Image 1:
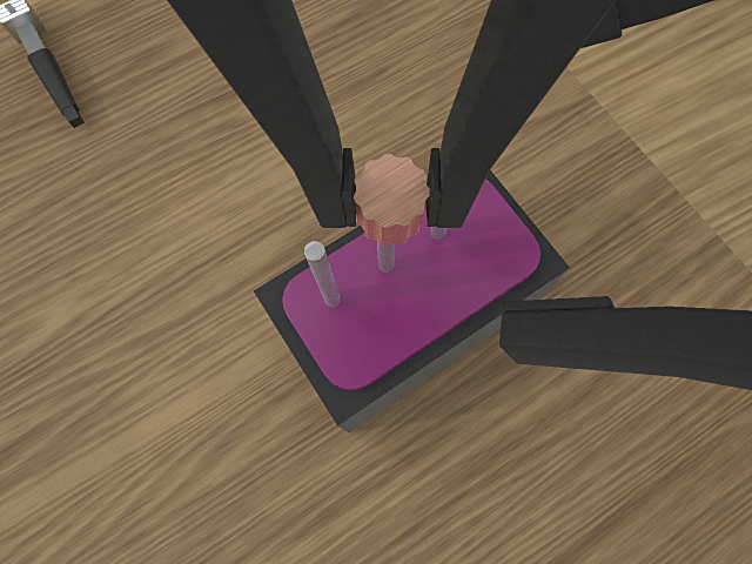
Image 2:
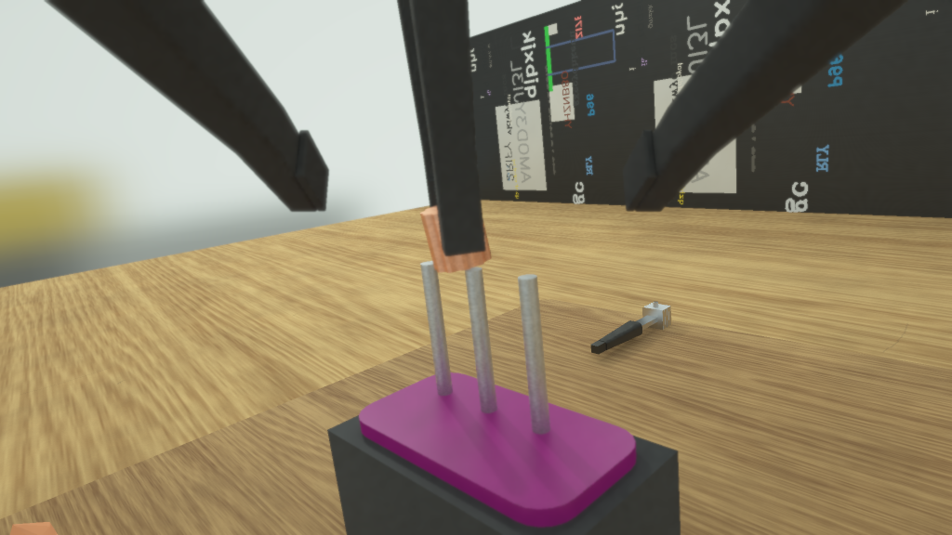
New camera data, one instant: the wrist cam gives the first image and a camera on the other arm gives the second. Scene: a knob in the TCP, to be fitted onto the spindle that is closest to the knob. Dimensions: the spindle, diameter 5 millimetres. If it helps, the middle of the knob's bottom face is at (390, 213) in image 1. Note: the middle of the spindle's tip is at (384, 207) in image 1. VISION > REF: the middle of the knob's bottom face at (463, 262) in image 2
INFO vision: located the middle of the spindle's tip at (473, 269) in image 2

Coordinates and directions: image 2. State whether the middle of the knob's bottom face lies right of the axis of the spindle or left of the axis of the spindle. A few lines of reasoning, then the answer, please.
Lower end at (463, 262), spindle at (473, 269)
Gap along the axis ≈ 2.7 mm
Pushed straight on, it lands at (464, 271)
Its miss has a component of 9.1 px left
Scale that way ≈ 3.52 px/mm
Offset = 9.1 / 3.52 = 2.6 mm
Answer: left
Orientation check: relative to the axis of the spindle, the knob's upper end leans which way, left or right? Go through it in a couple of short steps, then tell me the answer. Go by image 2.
Lower end at (463, 262)
10 mm back along its center line: (455, 228)
If it were straight, that would be at (459, 227)
The difference has a component of 4.4 px left
At about 3.61 px/mm, that's 4.4 / 3.61 = 1.2 mm
Its upper end leans asin(1.2 / 10) = 7° that way, so its lower end points right
Answer: left
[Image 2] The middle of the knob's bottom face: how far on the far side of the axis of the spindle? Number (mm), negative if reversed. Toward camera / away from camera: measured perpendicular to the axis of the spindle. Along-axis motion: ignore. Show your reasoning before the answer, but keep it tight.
Image 2: lower end at (463, 262), spindle at (473, 269)
Image 1: lower end at (390, 213), spindle at (384, 207)
Let g be the gap along the axis, d the offset away from image 2's camera, and s the offset to the right in image 2
s ≈ -2.6 mm
In image 2 it looks 2.2 mm out along the axis: 0.97 g + 0.23 d = 2.2
In image 1 it looks 1.2 mm across the axis (right is positive): -0.99 d + 0.16 s = 1.2
Solving: g = 2.7 mm, d = -1.6 mm
Answer: -1.6
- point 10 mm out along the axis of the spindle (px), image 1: (384, 189)
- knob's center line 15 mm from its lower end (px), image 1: (391, 192)
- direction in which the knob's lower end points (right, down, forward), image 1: [-0.02, 0.18, 0.98]
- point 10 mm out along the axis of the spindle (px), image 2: (469, 235)
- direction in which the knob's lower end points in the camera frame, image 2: [0.23, 0.94, 0.27]
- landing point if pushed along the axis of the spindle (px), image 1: (390, 217)
